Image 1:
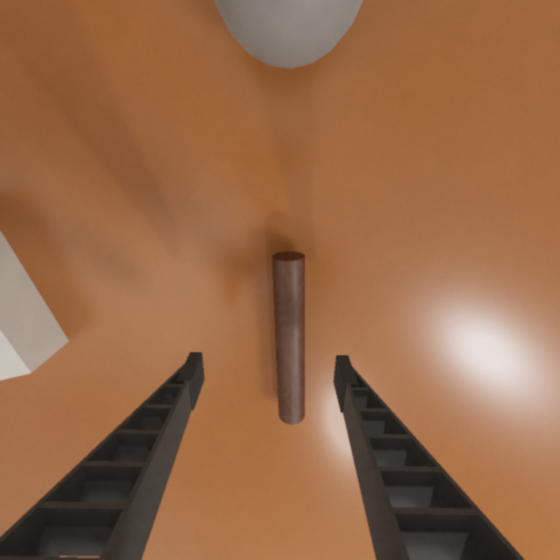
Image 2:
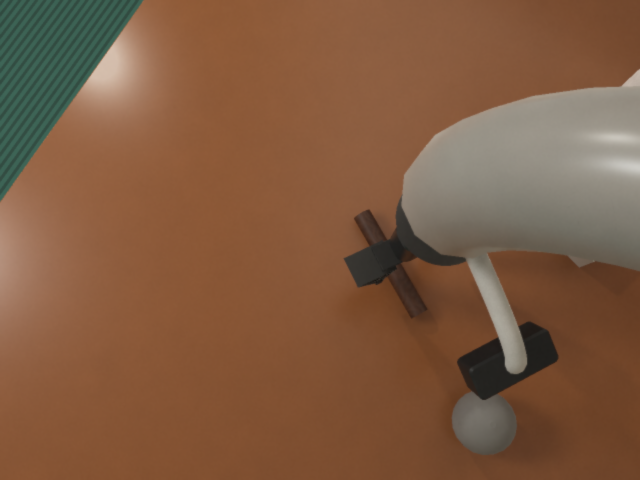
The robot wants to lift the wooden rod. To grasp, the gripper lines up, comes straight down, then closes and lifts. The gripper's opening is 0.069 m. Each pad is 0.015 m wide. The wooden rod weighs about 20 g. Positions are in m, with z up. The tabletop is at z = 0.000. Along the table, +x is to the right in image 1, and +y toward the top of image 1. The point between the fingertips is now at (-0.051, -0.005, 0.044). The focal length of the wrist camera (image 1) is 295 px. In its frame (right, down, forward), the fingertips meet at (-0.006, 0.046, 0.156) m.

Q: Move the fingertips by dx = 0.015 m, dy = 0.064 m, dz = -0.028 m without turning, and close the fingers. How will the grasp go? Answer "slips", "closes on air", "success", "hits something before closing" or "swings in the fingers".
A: closes on air

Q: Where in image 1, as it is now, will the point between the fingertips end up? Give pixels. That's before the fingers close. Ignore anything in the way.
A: (296, 236)

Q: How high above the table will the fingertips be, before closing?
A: 0.016 m

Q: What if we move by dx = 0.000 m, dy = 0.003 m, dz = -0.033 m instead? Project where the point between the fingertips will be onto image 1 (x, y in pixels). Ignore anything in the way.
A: (271, 329)

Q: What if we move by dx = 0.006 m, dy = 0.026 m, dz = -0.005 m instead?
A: (279, 318)

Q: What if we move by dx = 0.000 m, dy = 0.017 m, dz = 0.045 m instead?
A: (263, 409)

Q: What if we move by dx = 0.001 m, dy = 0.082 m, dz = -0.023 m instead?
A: (271, 201)

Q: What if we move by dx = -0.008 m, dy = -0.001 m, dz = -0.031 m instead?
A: (257, 336)

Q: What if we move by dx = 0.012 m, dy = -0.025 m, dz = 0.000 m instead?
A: (291, 403)
